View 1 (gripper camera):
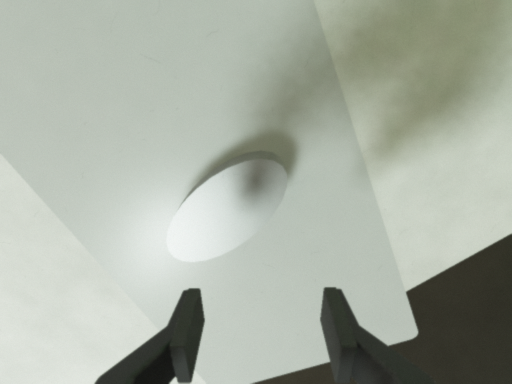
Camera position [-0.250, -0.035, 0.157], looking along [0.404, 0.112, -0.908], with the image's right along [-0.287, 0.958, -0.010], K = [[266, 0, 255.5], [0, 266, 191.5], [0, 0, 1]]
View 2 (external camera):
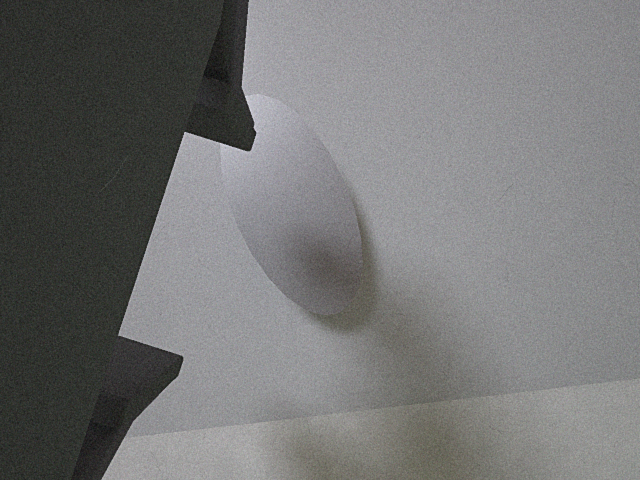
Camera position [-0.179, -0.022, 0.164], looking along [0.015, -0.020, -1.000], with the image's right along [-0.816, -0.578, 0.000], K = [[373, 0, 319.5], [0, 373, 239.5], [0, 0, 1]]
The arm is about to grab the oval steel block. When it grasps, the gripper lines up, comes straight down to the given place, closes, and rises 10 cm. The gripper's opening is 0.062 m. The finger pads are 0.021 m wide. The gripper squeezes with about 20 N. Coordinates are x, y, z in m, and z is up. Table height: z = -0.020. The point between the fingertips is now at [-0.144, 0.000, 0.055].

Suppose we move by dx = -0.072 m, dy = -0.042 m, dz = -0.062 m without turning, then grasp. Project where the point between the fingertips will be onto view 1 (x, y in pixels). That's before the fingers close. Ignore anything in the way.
[229, 125]

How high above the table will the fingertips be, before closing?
0.013 m

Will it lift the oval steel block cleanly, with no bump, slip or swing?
No

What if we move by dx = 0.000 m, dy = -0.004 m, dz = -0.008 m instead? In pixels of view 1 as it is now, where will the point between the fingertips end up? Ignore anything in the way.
[254, 291]

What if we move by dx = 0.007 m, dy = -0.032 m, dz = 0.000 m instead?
[198, 300]
